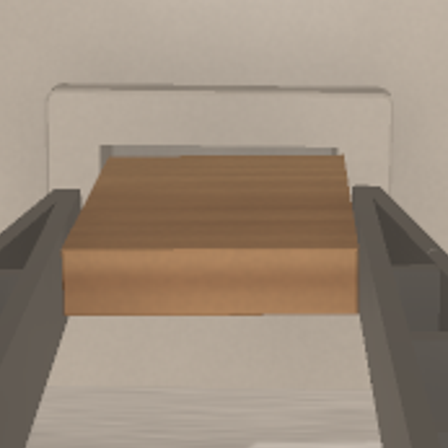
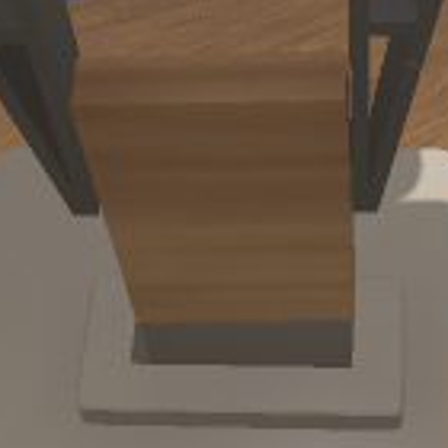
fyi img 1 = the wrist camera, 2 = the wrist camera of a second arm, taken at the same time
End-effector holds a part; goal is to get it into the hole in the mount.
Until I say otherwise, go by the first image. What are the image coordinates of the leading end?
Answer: (226, 182)
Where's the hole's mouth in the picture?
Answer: (219, 177)
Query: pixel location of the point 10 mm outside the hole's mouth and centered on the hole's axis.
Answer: (216, 197)
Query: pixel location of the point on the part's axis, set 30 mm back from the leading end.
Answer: (214, 253)
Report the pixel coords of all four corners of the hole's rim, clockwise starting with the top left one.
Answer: (100, 144), (338, 147), (336, 210), (100, 207)
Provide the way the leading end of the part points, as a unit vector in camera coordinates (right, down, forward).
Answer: [0.02, -0.23, 0.97]
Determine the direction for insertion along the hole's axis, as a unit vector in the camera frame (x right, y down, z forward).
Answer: [0.00, -0.23, 0.97]
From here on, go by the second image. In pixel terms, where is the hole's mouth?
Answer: (242, 339)
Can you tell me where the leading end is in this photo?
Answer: (246, 300)
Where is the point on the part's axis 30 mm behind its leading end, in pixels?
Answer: (219, 141)
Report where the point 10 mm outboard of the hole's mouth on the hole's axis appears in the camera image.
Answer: (235, 296)
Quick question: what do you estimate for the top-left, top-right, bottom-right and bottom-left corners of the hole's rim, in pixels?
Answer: (136, 312), (353, 315), (352, 367), (129, 363)
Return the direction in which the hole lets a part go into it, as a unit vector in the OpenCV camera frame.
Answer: [0.05, 0.53, 0.85]
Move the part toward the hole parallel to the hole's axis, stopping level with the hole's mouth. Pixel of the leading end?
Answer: (251, 331)
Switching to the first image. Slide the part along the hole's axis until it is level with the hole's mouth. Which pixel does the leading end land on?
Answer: (227, 168)
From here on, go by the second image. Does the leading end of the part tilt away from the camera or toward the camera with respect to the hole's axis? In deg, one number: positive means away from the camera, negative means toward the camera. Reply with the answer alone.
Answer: 0
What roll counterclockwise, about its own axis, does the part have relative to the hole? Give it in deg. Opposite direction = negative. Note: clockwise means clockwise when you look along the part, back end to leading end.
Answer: 1
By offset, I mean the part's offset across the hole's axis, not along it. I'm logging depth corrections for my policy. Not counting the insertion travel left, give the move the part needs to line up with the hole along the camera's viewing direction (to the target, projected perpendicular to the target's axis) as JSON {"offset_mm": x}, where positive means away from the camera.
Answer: {"offset_mm": -1}
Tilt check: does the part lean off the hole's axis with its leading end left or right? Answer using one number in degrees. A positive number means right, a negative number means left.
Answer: 1
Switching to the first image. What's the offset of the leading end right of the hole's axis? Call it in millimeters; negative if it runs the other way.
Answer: 1
